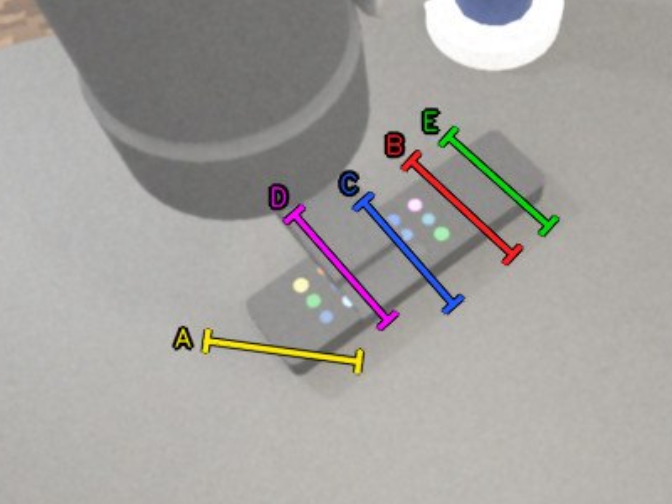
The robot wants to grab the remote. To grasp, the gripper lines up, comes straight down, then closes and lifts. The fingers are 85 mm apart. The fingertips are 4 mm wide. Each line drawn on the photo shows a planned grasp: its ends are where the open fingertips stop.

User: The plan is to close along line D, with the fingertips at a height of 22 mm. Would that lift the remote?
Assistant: No.
